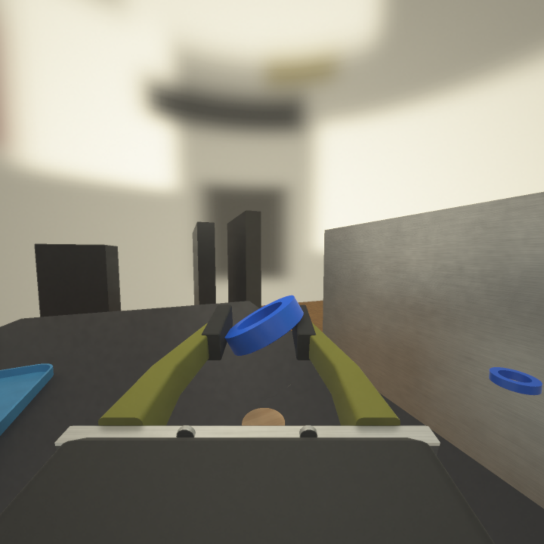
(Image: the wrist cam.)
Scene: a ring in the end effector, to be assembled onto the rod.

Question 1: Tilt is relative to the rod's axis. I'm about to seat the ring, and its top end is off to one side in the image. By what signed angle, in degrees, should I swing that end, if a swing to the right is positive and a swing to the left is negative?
29°

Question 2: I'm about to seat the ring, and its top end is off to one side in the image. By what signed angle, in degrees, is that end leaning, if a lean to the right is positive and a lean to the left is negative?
-29°

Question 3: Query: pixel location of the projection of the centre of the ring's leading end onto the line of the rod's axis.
(263, 334)

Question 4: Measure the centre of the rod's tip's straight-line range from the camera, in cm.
16.2 cm

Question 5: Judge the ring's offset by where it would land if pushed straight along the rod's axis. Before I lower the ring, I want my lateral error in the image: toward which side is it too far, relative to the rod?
The right.

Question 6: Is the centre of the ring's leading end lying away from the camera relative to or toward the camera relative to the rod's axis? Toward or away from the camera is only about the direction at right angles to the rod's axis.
away

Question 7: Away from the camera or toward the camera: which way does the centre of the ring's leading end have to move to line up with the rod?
toward

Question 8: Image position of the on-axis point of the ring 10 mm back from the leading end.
(260, 317)

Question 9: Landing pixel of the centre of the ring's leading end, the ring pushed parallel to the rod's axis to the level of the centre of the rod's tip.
(268, 415)

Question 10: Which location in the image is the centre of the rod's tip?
(263, 422)

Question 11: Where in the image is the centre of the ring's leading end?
(268, 331)

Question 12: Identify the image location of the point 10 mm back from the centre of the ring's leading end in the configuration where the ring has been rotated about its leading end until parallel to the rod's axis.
(268, 315)

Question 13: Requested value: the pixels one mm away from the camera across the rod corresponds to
1.2

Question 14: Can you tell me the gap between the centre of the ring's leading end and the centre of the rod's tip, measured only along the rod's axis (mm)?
53.3

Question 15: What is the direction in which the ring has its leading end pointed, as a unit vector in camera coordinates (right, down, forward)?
[0.49, 0.87, 0.03]

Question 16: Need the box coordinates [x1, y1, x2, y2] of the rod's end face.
[241, 407, 284, 439]

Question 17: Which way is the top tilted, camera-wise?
Away from the camera.

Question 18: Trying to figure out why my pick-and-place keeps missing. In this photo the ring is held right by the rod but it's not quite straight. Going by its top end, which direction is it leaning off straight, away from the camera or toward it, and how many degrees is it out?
Away from the camera, 3°

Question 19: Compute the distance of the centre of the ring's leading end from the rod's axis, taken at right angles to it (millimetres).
6.8
